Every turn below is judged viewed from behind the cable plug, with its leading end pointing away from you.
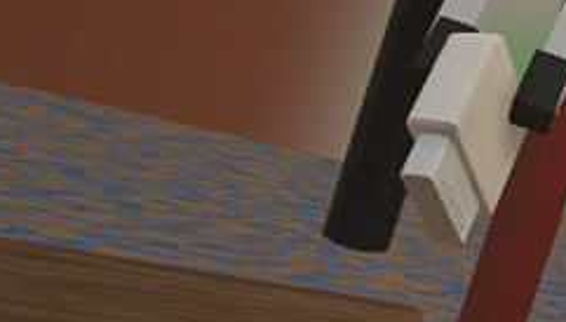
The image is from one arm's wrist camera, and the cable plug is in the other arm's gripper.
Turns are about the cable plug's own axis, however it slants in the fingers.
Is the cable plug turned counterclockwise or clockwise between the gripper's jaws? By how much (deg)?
21° clockwise

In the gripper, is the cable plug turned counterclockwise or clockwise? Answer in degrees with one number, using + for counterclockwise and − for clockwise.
-21
